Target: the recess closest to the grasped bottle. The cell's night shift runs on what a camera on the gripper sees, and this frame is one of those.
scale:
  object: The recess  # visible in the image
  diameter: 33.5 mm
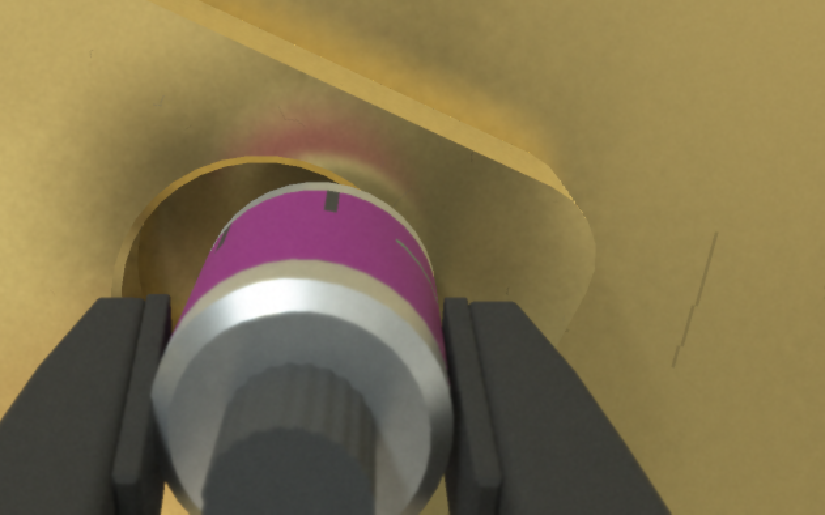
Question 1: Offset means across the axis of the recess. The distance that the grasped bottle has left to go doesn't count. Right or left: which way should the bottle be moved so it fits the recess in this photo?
left
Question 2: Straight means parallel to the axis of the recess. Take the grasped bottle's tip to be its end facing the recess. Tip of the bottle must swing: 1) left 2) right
1
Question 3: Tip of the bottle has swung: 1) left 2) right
2
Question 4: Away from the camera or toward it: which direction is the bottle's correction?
Away from the camera.
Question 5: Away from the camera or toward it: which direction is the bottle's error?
Toward the camera.
